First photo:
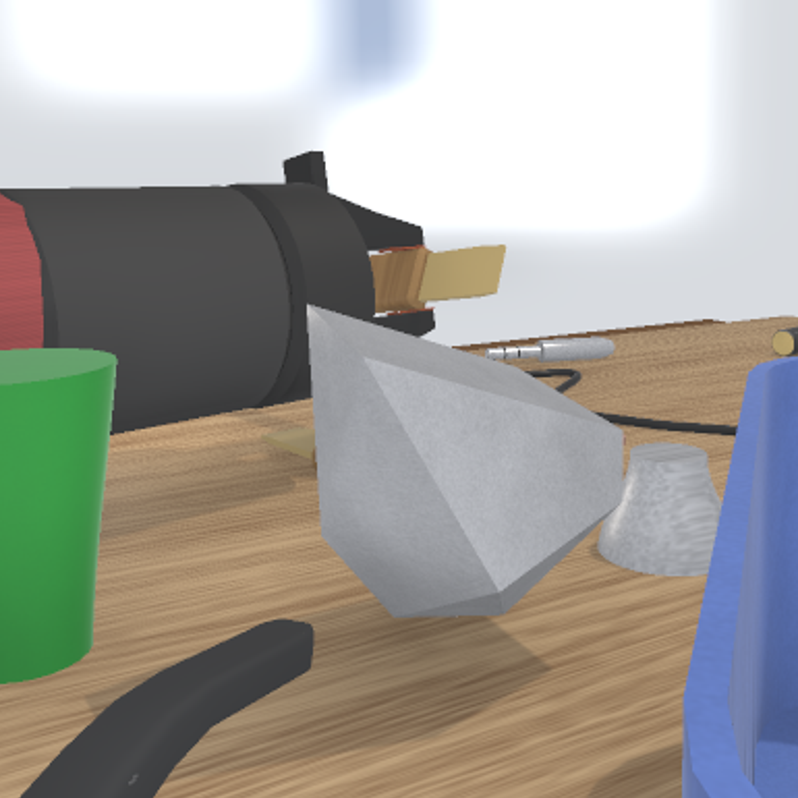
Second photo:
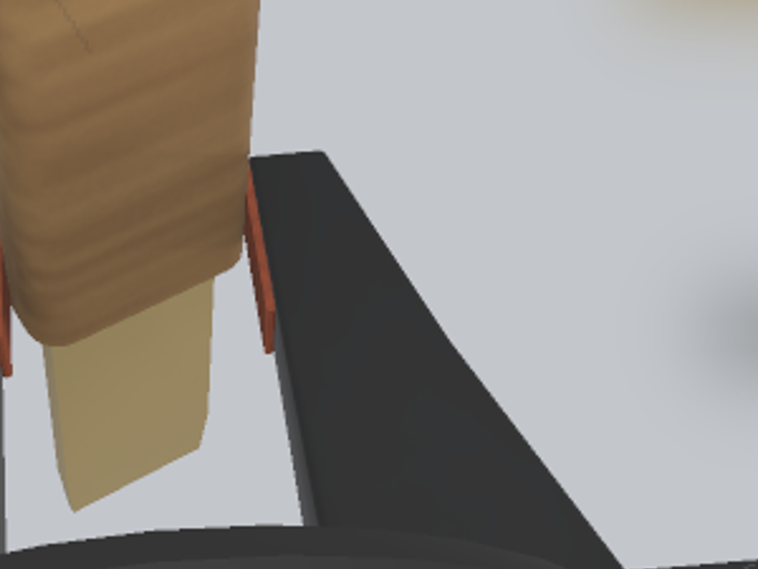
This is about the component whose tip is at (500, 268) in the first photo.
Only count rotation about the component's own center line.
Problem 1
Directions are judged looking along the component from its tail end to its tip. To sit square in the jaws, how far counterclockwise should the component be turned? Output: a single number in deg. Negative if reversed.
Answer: -25
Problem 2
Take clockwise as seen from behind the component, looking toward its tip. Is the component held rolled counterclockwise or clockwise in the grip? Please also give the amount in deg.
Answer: counterclockwise, 25°
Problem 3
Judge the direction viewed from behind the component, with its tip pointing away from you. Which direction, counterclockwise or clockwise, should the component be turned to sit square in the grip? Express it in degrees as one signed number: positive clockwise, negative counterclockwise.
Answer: 25
